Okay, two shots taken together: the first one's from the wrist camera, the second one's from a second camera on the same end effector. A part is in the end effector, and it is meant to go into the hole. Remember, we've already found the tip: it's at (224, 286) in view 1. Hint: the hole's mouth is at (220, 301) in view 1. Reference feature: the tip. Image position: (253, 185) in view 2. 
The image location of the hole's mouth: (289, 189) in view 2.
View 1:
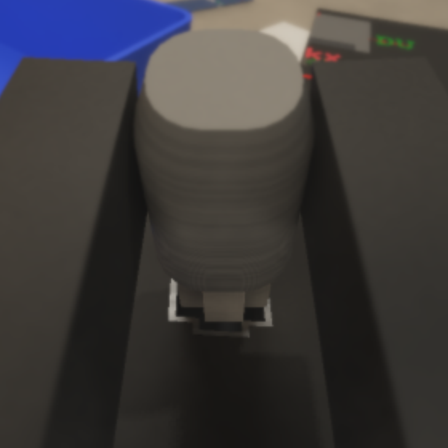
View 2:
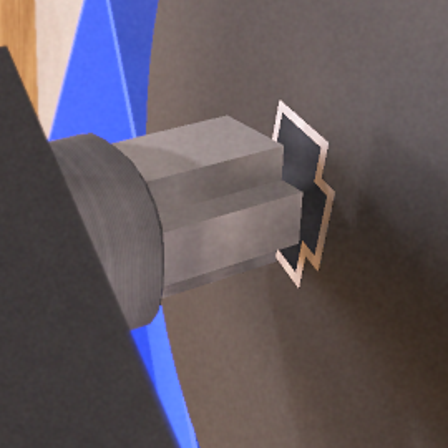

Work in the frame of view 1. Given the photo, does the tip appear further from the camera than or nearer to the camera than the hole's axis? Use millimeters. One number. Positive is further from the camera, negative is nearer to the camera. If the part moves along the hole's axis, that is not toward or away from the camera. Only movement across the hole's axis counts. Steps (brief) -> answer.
View 1: tip at (224, 286), hole at (220, 301)
View 2: tip at (253, 185), hole at (289, 189)
Let g be the gap along the axis, d the offset away from view 1's camera, and s the offset to the right in view 1
s ≈ 0.2 mm
In view 1 it looks 2.2 mm out along the axis: 0.68 g + 0.73 d = 2.2
In view 2 it looks 3.0 mm out along the axis: 0.9 g + 0.35 d - 0.26 s = 3.0
Solving: g = 3.5 mm, d = -0.2 mm
Answer: -0.2
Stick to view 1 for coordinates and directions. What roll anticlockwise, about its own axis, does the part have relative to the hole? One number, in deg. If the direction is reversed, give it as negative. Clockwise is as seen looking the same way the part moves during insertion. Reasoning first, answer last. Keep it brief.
Across its tip, its midline runs from (181, 286) to (266, 286)
Matched to the hole, that would run from (181, 286) to (266, 286)
So it's rolled about 0°
Answer: 0
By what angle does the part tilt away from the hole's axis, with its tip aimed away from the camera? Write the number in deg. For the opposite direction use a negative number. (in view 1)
23
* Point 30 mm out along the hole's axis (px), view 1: (249, 131)
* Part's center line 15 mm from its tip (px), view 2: (115, 224)
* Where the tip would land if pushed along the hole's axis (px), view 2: (290, 189)
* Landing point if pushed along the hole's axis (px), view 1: (221, 302)
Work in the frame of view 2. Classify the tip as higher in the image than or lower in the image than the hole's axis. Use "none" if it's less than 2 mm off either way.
none
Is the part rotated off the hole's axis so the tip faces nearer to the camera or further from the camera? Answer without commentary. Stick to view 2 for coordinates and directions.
Further
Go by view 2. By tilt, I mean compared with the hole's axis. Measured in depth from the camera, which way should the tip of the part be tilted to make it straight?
Toward the camera
